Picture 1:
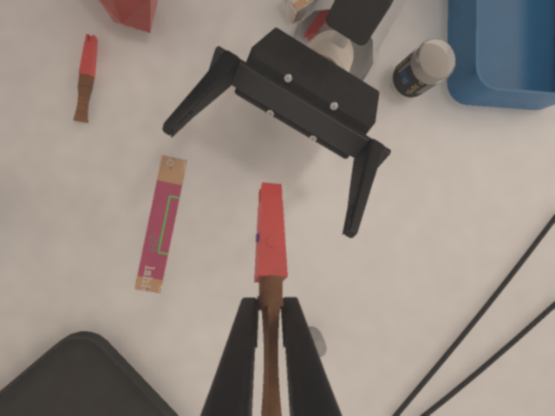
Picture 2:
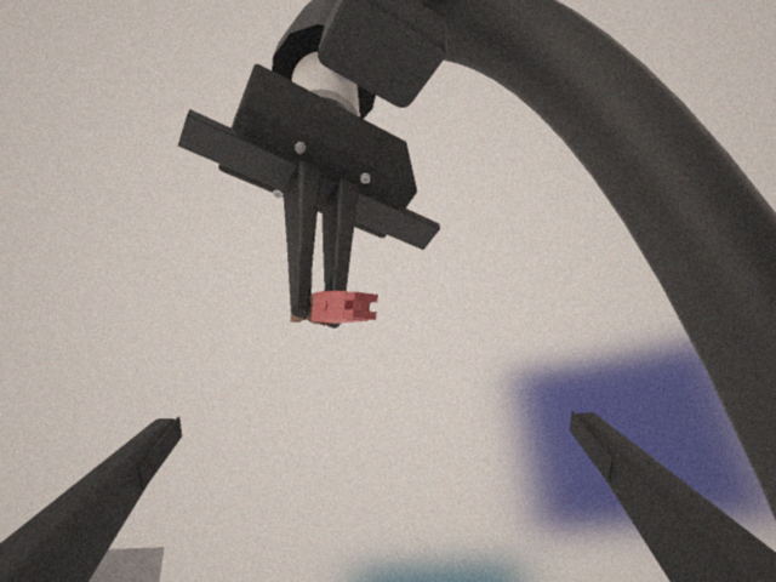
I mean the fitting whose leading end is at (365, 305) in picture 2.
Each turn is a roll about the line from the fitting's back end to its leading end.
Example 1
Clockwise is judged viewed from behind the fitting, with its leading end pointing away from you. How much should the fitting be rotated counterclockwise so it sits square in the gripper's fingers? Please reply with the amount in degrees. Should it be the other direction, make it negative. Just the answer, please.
12

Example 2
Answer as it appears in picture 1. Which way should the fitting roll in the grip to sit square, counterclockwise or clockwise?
counterclockwise

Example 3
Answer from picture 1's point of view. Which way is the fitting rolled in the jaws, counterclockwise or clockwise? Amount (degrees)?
12° clockwise
